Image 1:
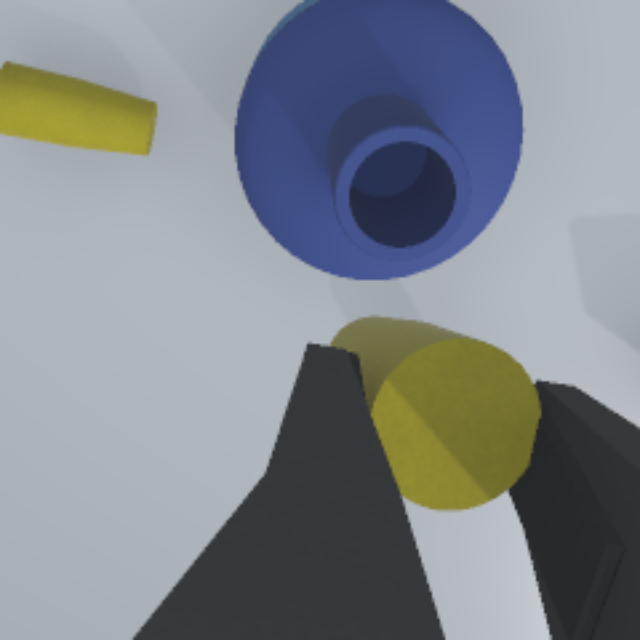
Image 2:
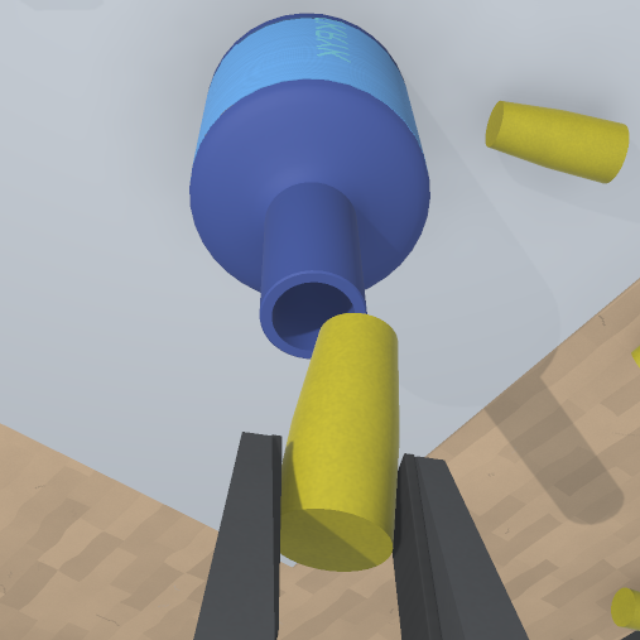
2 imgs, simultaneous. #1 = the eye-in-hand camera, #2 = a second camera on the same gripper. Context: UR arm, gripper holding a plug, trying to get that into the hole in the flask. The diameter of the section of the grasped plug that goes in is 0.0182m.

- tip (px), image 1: [372, 363]
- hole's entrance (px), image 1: [402, 195]
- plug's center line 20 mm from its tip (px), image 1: [406, 389]
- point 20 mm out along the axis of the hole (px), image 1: [415, 224]
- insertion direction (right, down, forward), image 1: [0.03, -0.42, 0.91]
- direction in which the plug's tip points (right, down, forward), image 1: [-0.12, -0.20, 0.97]
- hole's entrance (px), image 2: [313, 317]
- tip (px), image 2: [358, 340]
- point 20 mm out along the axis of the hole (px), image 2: [314, 373]
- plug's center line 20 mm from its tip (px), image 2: [345, 430]
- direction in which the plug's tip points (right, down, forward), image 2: [0.12, -0.77, 0.62]
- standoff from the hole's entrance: 32.8 mm
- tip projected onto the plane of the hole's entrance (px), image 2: [349, 247]
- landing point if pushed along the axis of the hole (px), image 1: [358, 295]
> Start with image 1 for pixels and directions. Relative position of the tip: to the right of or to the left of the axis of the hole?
left
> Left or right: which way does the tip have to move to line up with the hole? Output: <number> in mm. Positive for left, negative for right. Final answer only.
-12.3
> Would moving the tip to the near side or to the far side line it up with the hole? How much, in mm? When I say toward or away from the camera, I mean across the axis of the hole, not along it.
15.0 mm to the near side
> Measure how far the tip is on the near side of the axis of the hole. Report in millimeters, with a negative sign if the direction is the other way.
-15.0
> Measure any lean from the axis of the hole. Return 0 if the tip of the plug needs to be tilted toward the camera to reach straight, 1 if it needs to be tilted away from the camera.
0
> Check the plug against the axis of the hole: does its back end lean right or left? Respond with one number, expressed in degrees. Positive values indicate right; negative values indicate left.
12
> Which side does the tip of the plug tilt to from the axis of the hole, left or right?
left
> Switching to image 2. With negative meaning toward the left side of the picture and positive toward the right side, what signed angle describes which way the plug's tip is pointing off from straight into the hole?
+9°
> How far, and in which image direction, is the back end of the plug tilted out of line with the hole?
9° to the left
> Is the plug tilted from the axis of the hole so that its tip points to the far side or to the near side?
near side
